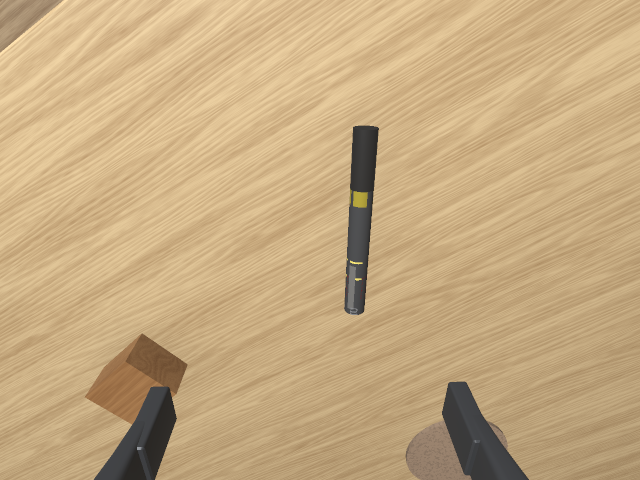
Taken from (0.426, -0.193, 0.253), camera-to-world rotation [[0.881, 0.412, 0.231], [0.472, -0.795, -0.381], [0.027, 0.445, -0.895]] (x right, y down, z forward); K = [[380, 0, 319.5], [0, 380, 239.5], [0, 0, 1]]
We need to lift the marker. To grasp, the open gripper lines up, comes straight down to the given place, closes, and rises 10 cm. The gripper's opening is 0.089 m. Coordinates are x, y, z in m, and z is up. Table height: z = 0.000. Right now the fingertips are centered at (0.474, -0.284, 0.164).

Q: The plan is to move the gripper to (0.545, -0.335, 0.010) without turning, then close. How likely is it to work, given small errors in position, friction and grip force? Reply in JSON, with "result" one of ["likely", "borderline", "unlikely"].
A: {"result": "borderline"}

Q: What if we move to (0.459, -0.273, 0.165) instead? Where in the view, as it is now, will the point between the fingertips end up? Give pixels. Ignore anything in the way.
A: (283, 362)

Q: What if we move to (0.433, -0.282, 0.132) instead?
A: (215, 292)
